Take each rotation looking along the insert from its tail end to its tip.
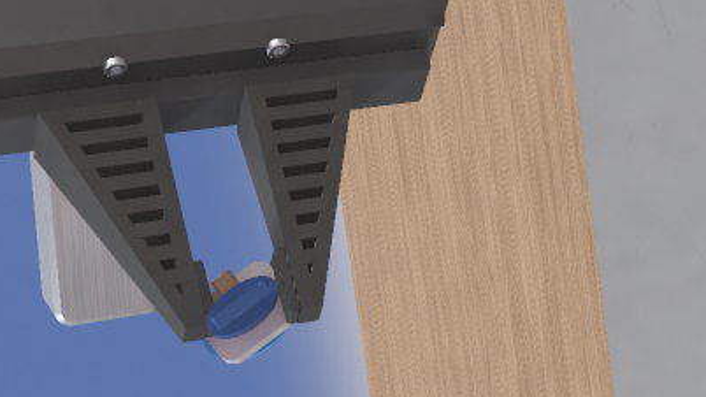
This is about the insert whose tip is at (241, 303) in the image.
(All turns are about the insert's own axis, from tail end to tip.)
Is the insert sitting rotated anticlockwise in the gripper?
no

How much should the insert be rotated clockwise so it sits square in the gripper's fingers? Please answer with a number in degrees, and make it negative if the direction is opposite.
-27
